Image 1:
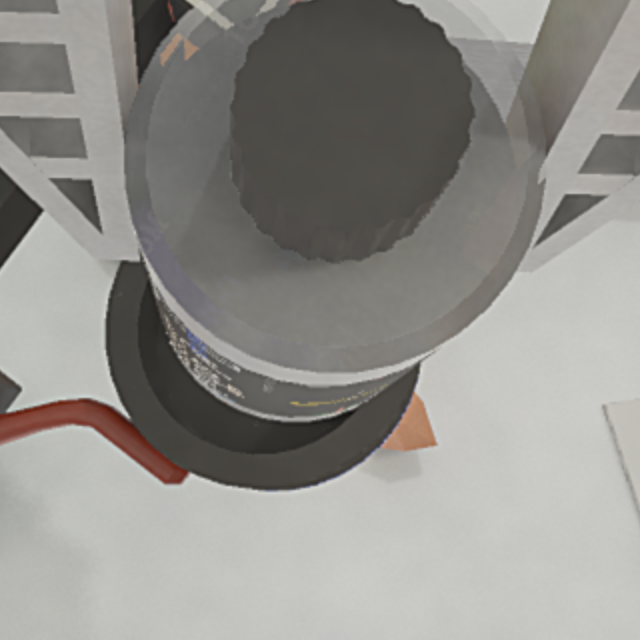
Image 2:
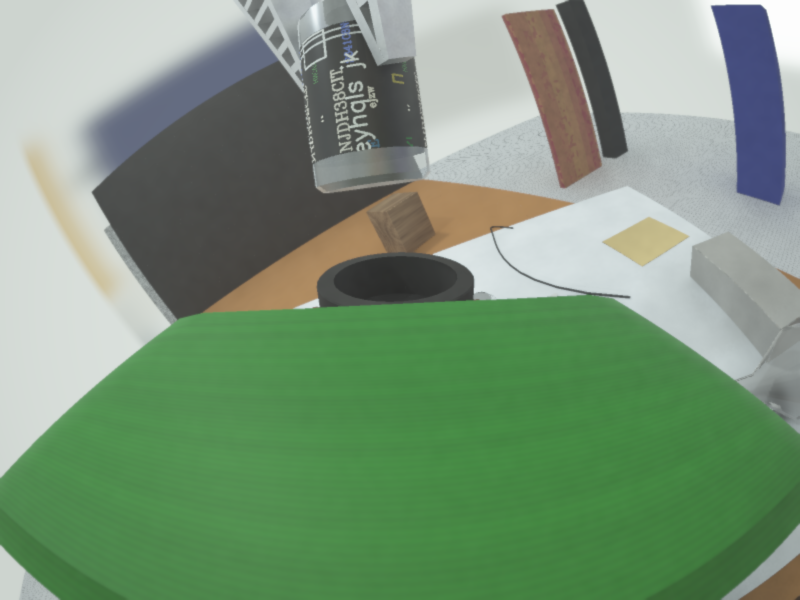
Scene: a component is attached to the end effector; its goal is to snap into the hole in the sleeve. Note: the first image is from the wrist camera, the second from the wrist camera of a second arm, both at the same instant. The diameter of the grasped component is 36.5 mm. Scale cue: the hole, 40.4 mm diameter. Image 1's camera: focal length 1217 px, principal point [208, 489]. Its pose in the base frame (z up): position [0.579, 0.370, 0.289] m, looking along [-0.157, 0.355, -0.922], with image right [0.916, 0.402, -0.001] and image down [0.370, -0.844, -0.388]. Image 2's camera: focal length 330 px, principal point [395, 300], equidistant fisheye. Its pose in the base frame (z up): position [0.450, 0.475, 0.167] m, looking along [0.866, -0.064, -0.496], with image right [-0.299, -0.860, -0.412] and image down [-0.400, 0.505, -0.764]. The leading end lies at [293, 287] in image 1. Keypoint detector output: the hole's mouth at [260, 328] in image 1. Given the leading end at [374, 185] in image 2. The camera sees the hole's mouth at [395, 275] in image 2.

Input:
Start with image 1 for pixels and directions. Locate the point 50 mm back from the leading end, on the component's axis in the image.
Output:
[325, 191]
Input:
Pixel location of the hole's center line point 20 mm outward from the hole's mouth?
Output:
[244, 307]
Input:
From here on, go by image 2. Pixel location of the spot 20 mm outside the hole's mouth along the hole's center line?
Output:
[393, 214]
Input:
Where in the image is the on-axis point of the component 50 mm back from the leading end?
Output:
[355, 44]
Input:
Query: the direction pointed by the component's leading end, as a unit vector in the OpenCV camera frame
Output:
[0.13, 0.94, 0.31]
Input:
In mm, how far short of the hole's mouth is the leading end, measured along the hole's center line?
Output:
29 mm
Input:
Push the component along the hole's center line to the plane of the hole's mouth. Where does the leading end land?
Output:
[378, 269]
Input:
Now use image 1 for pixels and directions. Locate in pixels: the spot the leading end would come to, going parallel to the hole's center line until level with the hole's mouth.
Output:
[310, 321]
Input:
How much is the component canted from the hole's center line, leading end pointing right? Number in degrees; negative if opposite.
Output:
-9
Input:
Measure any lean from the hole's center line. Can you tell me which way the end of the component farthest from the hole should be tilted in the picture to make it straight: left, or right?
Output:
Left
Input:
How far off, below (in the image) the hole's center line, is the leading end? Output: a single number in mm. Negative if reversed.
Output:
-1
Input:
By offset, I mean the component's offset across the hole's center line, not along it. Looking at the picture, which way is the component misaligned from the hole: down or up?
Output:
Up
